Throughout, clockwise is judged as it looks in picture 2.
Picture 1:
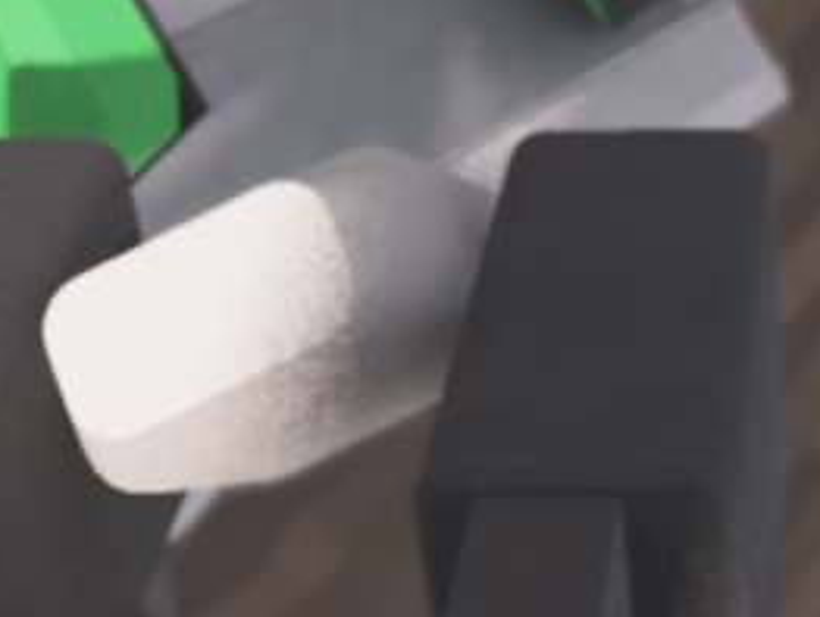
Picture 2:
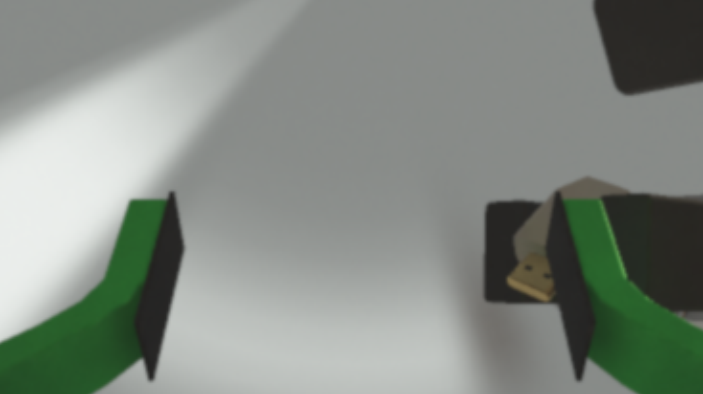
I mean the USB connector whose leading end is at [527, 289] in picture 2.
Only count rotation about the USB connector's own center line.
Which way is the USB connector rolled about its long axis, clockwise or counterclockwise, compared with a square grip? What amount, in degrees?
25.3 degrees clockwise
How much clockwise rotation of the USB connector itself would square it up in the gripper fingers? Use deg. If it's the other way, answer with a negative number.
-25.3
